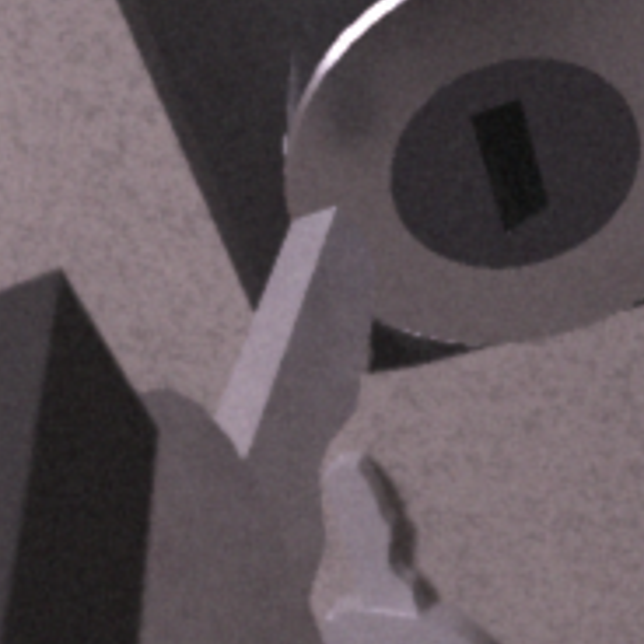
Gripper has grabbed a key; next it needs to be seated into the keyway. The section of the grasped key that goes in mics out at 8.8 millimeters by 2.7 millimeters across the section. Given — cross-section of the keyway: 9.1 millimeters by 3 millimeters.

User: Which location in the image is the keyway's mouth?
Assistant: (512, 168)

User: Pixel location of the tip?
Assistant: (347, 256)

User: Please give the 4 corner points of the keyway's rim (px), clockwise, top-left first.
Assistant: (469, 115), (520, 98), (553, 220), (505, 234)

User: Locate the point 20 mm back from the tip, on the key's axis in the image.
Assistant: (290, 428)

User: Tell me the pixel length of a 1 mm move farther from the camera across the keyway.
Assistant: 14.1

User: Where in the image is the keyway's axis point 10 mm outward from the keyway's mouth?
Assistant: (521, 265)

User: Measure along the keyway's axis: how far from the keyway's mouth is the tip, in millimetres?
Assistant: 7.1 mm

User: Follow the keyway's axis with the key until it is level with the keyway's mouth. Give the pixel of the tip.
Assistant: (348, 190)

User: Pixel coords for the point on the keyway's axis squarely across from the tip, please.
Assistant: (518, 235)

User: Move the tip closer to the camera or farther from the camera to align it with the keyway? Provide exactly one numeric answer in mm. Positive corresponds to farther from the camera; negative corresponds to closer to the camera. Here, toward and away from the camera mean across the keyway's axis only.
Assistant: -0.1

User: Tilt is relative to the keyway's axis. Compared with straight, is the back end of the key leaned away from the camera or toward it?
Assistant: Toward the camera

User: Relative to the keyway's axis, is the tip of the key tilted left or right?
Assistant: Right

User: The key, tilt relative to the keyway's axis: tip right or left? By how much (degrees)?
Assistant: 7 deg right

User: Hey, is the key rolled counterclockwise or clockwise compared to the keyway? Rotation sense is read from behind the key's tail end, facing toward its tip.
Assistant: Counterclockwise
